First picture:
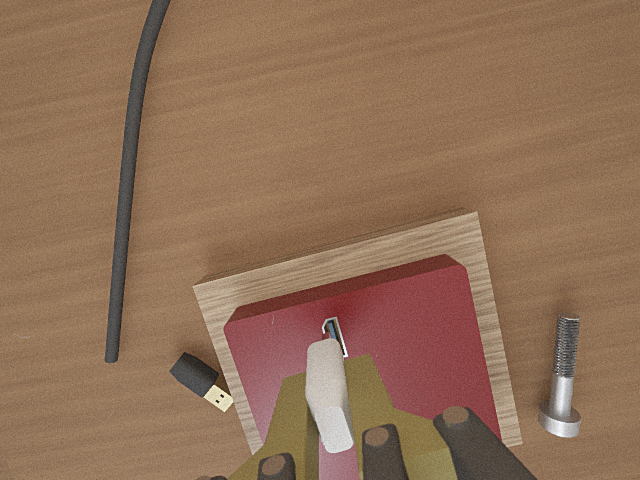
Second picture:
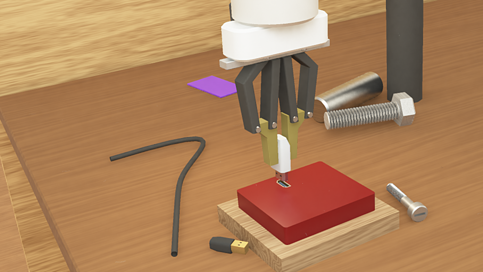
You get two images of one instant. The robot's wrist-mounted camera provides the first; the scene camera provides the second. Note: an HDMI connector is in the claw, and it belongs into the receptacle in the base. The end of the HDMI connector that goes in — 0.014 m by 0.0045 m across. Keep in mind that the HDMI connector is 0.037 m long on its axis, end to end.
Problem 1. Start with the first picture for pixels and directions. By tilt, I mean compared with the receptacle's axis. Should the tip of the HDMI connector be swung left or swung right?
It should be swung right.
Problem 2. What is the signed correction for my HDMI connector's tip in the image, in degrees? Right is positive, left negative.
2°
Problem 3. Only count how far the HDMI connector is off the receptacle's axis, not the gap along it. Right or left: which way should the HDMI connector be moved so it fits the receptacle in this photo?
right
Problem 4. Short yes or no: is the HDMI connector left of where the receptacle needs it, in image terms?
Yes
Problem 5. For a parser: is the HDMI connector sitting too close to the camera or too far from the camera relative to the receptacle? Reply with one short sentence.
It is too far from the camera.
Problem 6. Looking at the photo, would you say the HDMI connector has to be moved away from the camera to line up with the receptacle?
No
